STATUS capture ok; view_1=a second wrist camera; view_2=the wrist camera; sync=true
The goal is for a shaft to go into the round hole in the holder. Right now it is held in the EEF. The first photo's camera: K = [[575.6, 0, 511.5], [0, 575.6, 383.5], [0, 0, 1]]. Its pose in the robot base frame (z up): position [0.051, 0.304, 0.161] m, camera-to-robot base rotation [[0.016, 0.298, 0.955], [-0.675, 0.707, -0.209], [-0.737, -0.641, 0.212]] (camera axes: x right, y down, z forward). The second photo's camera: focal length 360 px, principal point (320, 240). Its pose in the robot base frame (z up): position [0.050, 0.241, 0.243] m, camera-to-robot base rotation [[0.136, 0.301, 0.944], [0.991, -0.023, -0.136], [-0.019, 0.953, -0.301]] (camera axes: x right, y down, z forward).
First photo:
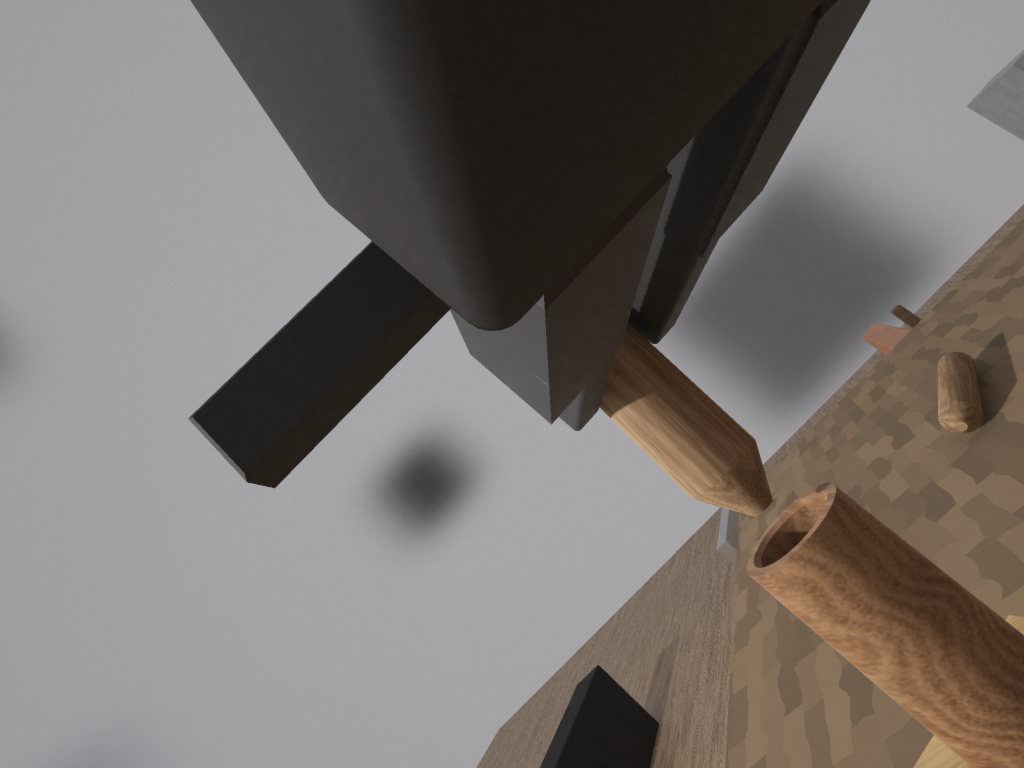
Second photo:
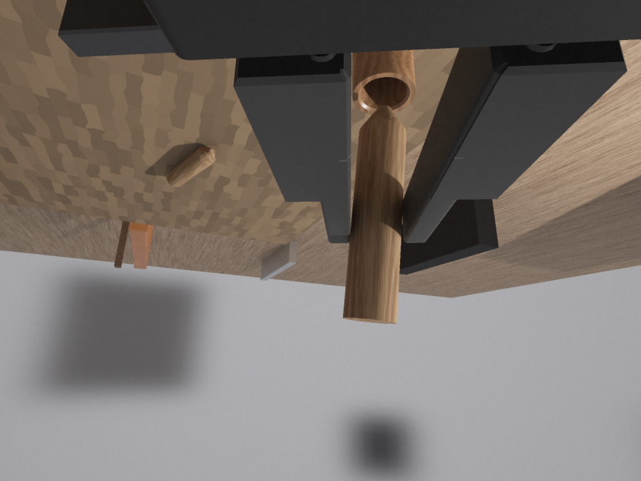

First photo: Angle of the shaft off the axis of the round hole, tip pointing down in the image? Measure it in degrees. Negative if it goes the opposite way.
4

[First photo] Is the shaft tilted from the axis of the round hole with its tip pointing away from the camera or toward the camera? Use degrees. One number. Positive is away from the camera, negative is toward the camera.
-3

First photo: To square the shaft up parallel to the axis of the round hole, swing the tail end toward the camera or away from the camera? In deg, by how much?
toward, 3°
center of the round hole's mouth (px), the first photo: (789, 528)
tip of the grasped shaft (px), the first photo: (763, 508)
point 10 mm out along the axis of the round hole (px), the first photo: (757, 502)
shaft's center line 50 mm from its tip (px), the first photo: (627, 378)
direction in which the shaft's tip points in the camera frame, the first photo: [0.67, 0.69, -0.26]
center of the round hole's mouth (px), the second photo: (383, 95)
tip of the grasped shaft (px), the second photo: (384, 109)
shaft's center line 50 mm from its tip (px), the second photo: (377, 199)
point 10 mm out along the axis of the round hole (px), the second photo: (384, 112)
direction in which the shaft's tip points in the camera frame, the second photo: [0.11, -0.96, 0.26]
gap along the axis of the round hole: 8.0 mm
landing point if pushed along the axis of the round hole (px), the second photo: (383, 96)
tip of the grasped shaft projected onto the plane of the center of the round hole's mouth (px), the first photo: (788, 528)
